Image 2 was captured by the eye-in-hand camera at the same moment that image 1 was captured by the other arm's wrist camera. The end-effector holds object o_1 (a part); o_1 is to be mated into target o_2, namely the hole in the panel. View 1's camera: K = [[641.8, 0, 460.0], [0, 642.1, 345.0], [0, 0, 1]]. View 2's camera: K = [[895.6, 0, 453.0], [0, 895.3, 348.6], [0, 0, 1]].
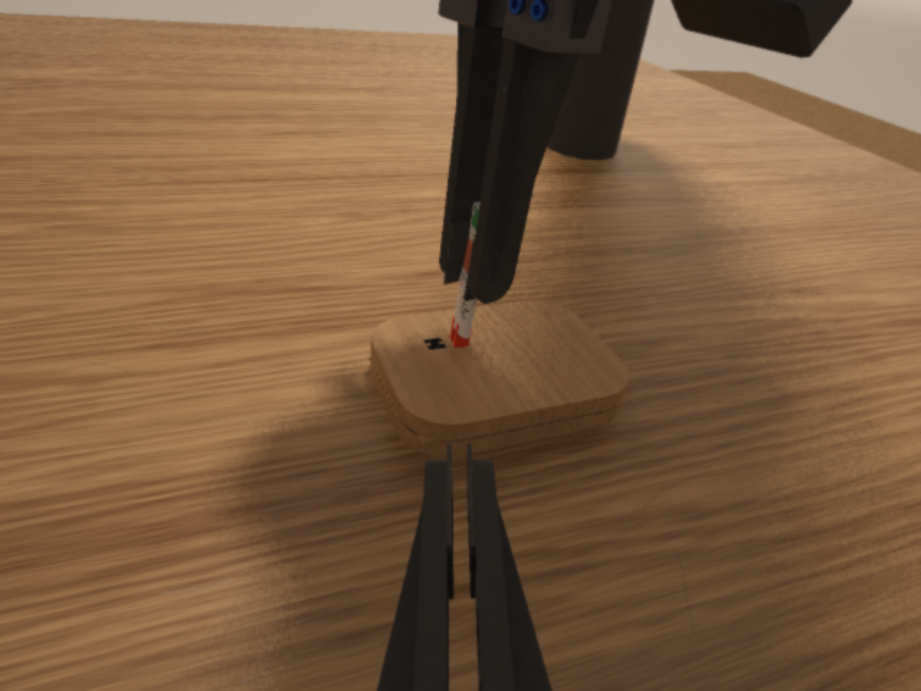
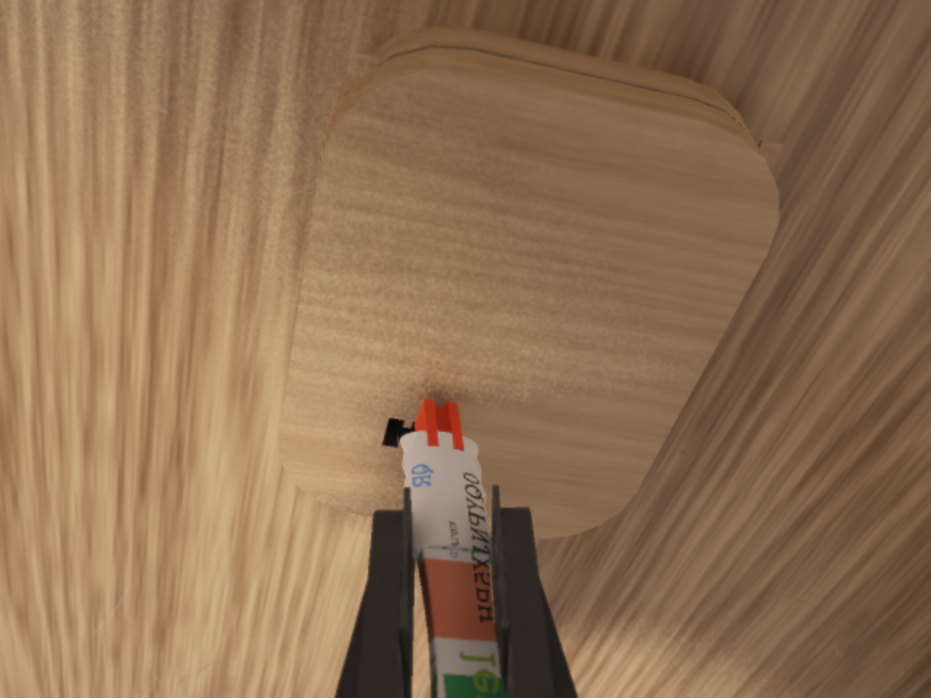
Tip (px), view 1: [458, 343]
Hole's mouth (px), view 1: [435, 343]
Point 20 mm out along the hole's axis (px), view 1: [439, 294]
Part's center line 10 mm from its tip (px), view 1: [462, 321]
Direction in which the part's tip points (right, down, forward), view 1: [-0.14, 0.76, 0.63]
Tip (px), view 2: [435, 410]
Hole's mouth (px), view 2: [405, 434]
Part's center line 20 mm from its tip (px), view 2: [447, 510]
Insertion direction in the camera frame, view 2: [-0.01, -0.65, 0.76]
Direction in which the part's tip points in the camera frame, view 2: [-0.10, -0.65, 0.75]
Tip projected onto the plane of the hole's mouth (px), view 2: [435, 405]
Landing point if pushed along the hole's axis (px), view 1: [458, 346]

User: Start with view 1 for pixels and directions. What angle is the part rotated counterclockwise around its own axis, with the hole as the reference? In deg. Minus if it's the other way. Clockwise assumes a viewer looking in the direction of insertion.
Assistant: -4

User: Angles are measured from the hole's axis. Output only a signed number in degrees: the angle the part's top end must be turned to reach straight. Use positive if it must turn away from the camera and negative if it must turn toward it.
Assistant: 5

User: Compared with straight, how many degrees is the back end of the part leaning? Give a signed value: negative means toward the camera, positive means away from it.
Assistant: -5°

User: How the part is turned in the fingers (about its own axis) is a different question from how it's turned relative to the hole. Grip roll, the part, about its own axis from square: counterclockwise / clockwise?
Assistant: Clockwise

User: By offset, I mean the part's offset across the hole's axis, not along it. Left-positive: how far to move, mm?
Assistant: 8.4 mm

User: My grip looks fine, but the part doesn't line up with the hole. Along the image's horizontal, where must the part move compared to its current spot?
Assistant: To the left of it.

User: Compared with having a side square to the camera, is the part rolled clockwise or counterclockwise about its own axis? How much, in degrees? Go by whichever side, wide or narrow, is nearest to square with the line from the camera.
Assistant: Hard to tell from this view: somewhere between 7 degrees counterclockwise and 45 degrees counterclockwise. I'd look again from closer, or from another side.
